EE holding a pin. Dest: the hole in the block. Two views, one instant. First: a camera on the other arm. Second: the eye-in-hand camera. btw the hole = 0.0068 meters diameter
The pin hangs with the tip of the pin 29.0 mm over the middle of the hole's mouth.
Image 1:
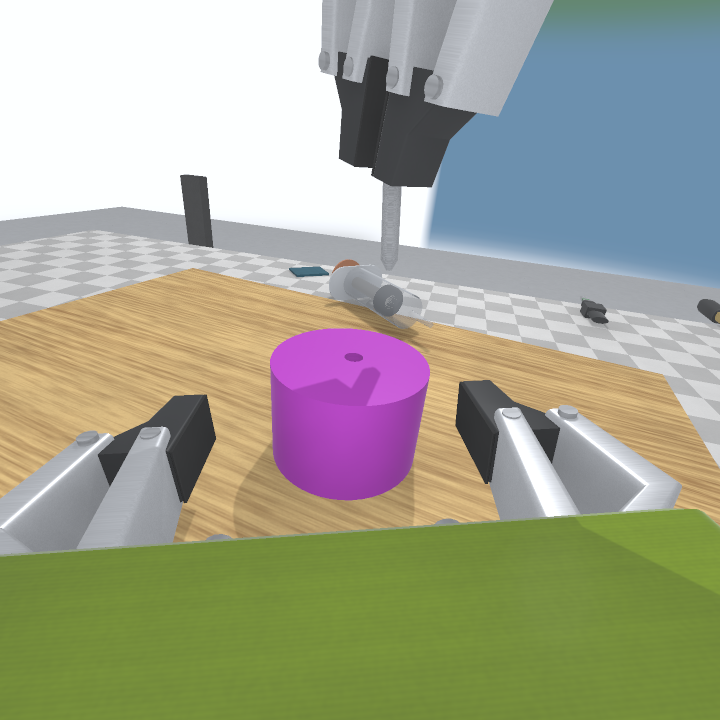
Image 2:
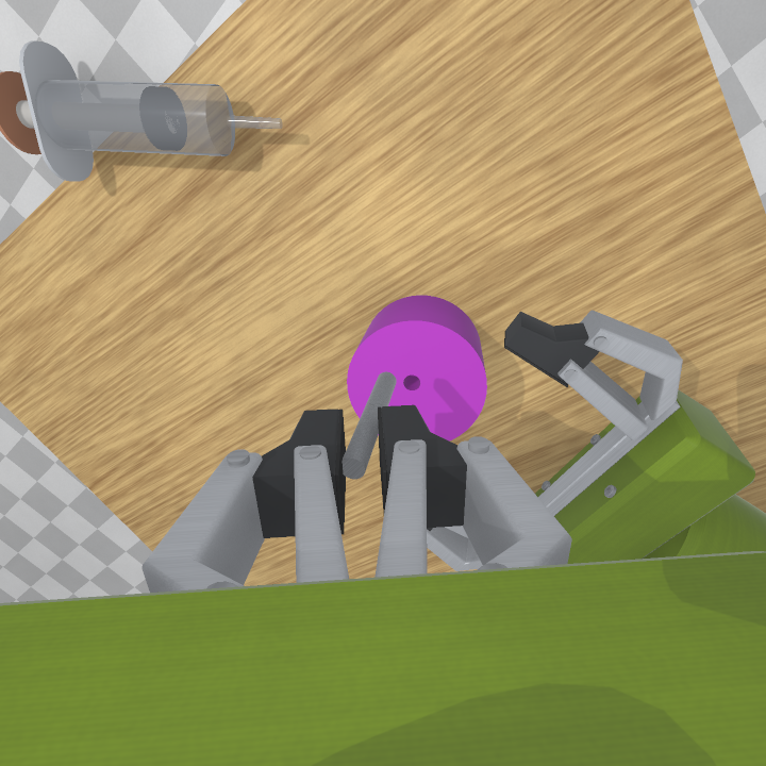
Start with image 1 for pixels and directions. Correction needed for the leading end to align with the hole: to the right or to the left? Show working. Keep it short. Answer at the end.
Leading end at (388, 269), hole at (353, 357)
Gap along the axis ≈ 29.0 mm
Pushed straight in, it lands at (380, 343)
Its miss has a component of 24.8 px to the right
Scale that way ≈ 2.66 px/mm
Offset = 24.8 / 2.66 = 9.3 mm
Answer: left
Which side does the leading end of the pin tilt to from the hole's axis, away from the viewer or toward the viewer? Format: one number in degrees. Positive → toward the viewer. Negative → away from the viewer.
0
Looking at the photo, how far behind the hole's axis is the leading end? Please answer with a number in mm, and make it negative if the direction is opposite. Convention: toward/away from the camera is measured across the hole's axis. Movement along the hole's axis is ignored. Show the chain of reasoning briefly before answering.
Image 1: leading end at (388, 269), hole at (353, 357)
Image 2: leading end at (388, 375), hole at (411, 382)
Let g be the gap along the axis, d the offset away from image 1's camera, and s the offset to the right in image 1
s ≈ 9.3 mm
In image 1 it looks 32.0 mm out along the axis: 0.89 g + 0.46 d - 0.02 s = 32.0
In image 2 it looks -7.8 mm across the axis (right is positive): -0.88 d + 0.48 s = -7.8
Solving: g = 29.0 mm, d = 13.9 mm
Answer: +13.9
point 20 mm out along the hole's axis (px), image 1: (358, 304)
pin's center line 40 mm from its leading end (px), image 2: (360, 447)
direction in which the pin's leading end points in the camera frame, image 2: [0.18, -0.45, 0.87]
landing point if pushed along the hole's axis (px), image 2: (398, 344)
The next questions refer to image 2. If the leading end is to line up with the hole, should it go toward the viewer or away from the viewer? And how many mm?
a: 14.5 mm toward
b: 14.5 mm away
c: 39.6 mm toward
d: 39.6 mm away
b
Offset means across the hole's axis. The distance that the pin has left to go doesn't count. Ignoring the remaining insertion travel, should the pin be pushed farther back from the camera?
Yes.
